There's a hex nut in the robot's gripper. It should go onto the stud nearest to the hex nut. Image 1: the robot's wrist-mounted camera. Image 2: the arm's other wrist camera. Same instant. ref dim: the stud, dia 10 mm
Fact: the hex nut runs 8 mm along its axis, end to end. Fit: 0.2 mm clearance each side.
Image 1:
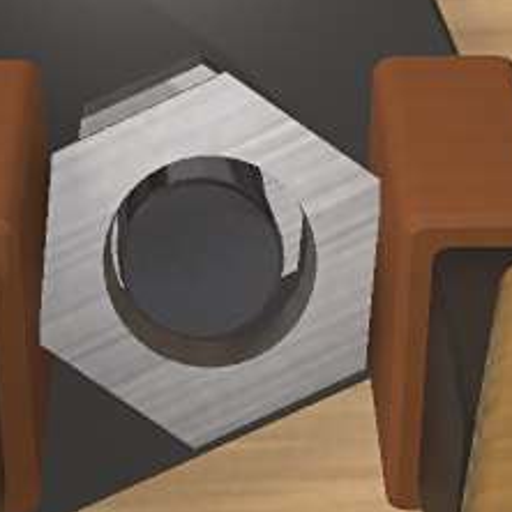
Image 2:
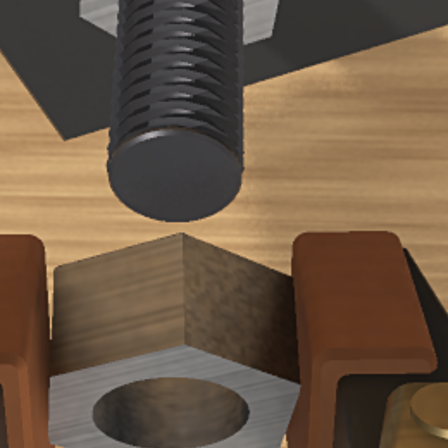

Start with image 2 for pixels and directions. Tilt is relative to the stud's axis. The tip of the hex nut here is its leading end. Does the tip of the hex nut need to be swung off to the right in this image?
Yes.
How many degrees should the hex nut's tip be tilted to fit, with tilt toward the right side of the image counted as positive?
2°
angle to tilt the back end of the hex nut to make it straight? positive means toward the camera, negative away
+6°
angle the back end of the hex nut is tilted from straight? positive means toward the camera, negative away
-6°
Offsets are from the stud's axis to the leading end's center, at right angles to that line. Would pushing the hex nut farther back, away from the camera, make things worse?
Yes
